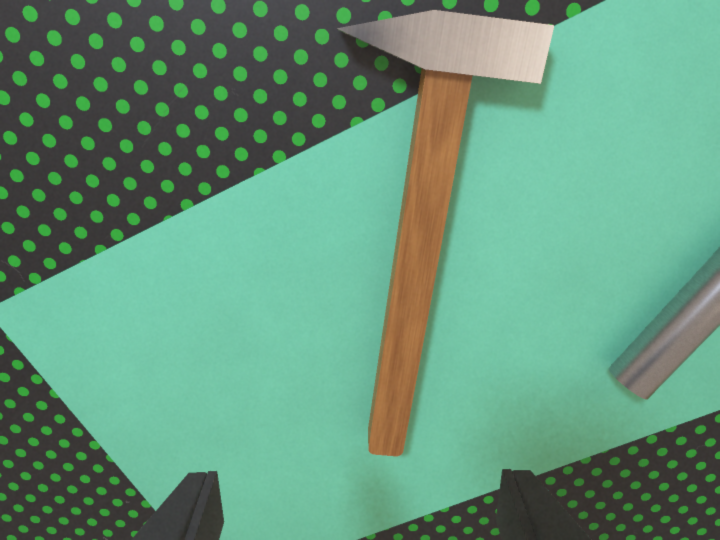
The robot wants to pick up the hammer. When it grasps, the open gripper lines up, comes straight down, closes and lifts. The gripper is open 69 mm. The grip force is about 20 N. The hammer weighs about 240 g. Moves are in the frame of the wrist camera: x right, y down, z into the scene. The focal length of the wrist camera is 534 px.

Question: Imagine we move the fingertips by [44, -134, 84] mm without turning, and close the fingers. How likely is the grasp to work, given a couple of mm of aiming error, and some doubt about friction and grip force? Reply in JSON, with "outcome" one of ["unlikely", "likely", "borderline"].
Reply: {"outcome": "likely"}

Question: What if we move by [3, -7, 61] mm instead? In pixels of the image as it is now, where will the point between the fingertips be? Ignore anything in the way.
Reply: [368, 405]

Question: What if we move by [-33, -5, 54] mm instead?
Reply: [265, 416]

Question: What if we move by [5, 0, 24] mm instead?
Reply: [378, 460]

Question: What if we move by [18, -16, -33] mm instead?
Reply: [455, 486]

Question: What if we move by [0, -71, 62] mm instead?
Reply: [359, 229]

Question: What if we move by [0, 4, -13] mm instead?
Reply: [359, 535]
